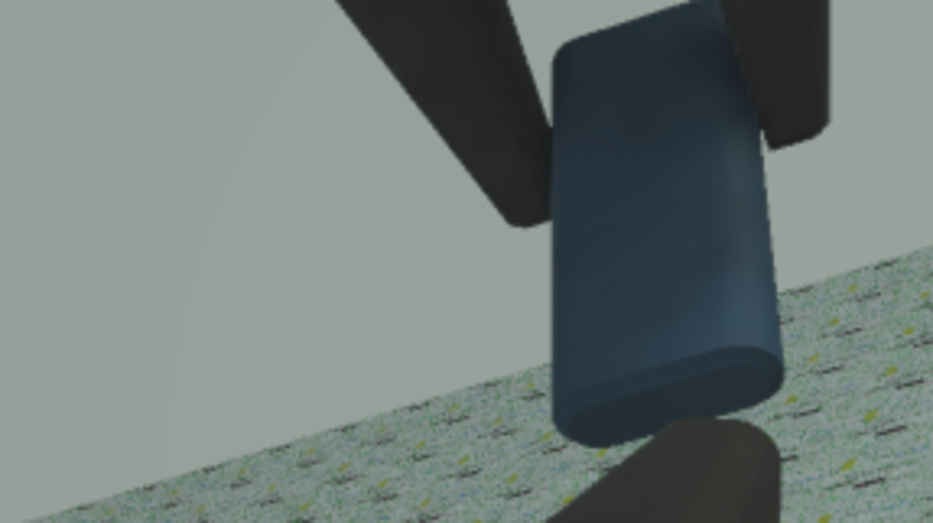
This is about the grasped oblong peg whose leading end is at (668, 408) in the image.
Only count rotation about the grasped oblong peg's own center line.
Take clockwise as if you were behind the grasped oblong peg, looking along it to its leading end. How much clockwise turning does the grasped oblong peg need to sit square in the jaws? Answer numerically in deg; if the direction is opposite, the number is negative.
0

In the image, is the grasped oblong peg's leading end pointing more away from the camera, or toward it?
Toward
